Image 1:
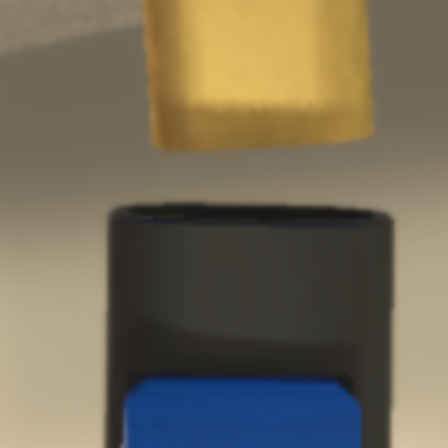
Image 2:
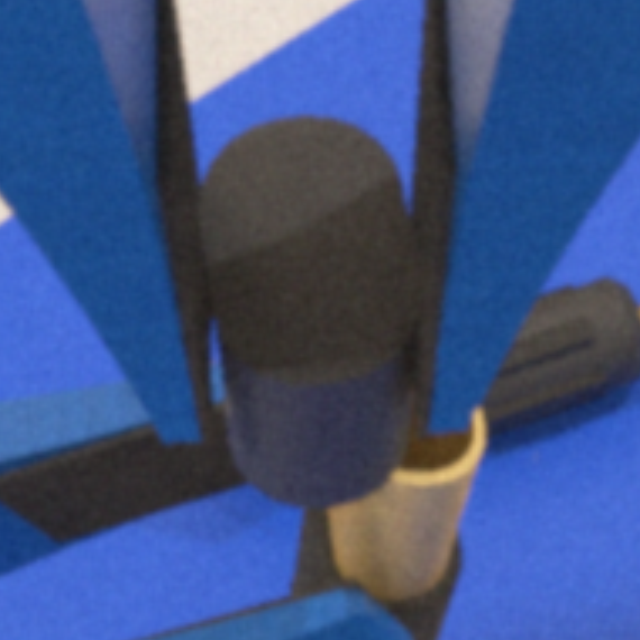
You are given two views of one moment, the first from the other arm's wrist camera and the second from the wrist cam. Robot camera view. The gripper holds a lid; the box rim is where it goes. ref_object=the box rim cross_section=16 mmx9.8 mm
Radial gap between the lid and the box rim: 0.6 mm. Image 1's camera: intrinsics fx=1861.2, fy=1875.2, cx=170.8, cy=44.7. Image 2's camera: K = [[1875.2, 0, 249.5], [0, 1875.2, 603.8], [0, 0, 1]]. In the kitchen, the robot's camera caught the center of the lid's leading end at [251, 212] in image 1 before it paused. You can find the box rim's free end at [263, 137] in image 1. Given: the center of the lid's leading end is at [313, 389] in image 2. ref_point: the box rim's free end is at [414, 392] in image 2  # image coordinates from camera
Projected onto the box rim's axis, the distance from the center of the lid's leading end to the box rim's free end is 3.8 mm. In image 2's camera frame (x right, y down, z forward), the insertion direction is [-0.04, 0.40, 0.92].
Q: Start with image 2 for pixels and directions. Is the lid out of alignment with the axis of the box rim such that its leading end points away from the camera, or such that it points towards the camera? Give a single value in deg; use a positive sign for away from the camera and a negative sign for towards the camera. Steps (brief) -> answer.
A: Leading end at [313, 389]
20 mm back along its center line: [309, 259]
If it were straight, that would be at [334, 235]
The difference has a component of 26.7 px towards the camera
At about 12.81 px/mm, that's 26.7 / 12.81 = 2.1 mm
Its rear end leans asin(2.1 / 20) = 6° that way, so its leading end points away from the camera
=> +6
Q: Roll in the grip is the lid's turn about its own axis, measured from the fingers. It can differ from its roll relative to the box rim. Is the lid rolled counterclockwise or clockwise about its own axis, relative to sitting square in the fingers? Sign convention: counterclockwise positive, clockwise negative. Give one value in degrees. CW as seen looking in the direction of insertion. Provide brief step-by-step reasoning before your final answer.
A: Across its leading end, its midline runs from [225, 400] to [401, 378]
Square in the fingers, that would run from [224, 392] to [402, 386]
So it's rolled about 6° counterclockwise
=> +6
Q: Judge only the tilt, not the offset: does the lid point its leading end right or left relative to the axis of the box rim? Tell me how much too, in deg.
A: 4 degrees right
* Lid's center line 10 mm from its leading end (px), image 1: [248, 358]
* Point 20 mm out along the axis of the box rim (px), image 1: [280, 407]
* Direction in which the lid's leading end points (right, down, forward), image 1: [0.02, -1.00, 0.00]
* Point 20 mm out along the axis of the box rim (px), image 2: [448, 244]
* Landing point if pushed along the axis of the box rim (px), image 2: [309, 414]
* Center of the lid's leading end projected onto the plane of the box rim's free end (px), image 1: [247, 156]
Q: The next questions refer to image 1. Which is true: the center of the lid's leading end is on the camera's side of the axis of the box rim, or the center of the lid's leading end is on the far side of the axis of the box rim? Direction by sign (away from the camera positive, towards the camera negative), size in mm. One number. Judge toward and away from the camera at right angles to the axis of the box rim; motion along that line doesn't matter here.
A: -8.3
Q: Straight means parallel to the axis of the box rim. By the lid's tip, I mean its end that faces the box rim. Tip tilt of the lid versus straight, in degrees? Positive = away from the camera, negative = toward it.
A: +5°
